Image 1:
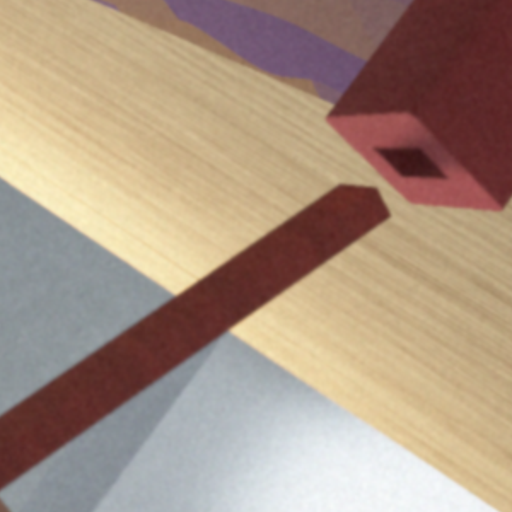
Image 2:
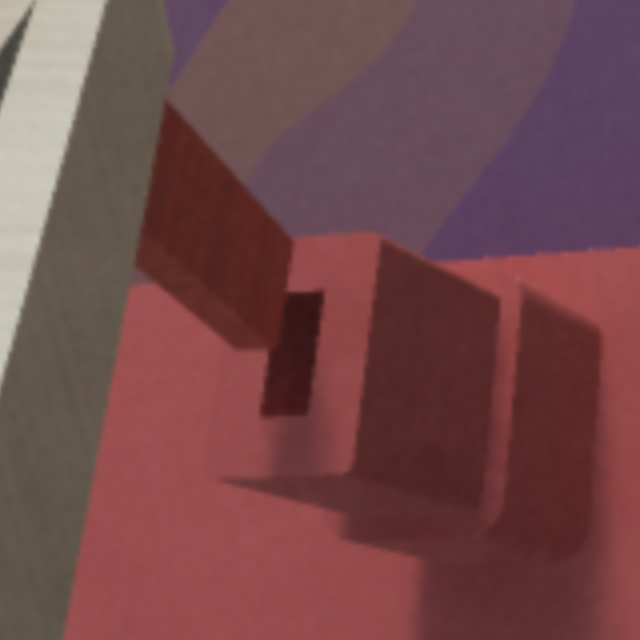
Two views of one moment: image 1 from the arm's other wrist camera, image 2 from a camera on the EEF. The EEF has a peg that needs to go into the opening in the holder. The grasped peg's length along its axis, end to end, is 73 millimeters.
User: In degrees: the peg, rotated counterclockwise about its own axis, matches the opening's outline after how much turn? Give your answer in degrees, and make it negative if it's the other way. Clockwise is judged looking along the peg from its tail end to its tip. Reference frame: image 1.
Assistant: 0
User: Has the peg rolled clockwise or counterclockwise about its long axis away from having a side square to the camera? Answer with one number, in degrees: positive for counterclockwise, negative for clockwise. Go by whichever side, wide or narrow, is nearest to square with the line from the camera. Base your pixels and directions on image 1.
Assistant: -16
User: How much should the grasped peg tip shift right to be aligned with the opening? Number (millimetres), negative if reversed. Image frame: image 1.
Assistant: +1.4
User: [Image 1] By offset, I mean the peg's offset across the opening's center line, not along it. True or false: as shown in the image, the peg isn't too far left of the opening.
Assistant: False
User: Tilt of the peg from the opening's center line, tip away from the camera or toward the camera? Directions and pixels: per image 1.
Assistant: away
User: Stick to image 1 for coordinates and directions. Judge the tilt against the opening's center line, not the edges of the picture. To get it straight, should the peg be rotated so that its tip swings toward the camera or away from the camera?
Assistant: Toward the camera
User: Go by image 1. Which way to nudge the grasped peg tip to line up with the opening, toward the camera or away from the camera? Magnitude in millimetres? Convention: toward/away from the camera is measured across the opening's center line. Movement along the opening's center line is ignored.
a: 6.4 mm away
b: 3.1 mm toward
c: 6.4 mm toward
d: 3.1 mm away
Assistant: b
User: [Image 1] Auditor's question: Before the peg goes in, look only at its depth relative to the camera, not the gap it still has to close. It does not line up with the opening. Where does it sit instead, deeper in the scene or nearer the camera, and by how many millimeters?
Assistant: Deeper in the scene, 3.1 mm
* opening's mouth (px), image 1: [410, 163]
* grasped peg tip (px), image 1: [365, 199]
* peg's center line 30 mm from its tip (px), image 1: [110, 375]
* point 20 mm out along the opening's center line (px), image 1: [287, 329]
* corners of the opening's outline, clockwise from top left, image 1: [372, 147], [419, 147], [450, 179], [401, 177]
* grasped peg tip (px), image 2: [265, 294]
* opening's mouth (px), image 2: [292, 353]
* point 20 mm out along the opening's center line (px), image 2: [127, 291]
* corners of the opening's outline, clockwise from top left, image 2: [277, 293], [325, 290], [308, 415], [259, 417]
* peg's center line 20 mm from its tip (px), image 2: [183, 215]
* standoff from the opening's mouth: 4.6 mm
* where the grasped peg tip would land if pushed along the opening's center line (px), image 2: [299, 309]
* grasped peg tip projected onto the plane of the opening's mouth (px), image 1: [392, 162]
